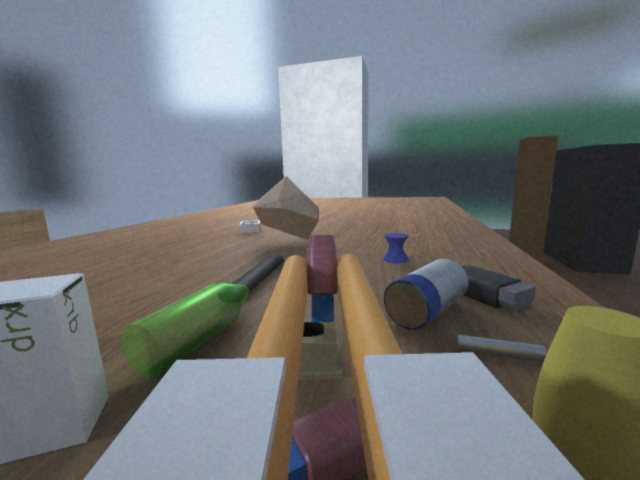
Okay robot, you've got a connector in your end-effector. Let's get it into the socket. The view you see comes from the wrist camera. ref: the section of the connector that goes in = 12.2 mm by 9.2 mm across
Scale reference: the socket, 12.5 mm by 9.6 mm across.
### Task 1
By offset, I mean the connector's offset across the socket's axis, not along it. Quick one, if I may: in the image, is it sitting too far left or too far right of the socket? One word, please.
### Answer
right

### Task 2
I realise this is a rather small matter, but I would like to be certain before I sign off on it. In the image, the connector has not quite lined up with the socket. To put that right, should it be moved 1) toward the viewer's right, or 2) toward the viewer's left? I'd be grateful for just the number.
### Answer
2

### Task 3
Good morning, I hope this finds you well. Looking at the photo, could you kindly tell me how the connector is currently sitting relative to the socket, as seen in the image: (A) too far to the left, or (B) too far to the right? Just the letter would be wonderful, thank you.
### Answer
B

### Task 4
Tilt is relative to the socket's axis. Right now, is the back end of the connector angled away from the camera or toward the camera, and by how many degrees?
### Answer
Away from the camera, 21.2 degrees

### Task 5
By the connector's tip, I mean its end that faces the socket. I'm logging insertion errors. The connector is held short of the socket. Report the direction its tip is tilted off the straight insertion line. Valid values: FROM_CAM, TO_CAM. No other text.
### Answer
TO_CAM
